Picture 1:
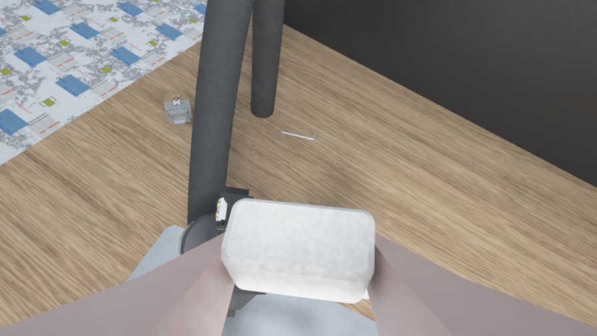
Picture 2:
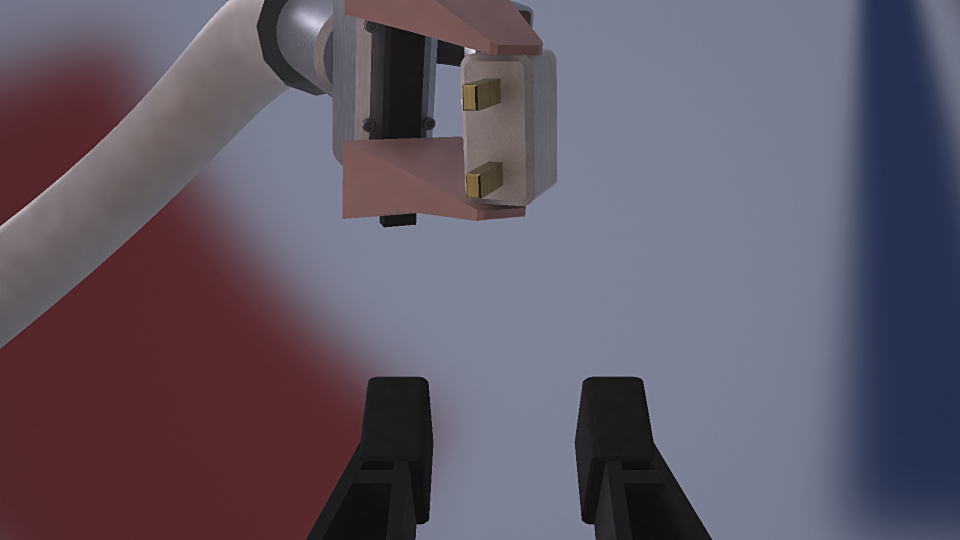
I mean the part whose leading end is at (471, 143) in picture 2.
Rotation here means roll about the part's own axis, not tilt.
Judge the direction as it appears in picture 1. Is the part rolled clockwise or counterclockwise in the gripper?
Clockwise
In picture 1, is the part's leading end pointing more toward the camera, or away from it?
Away
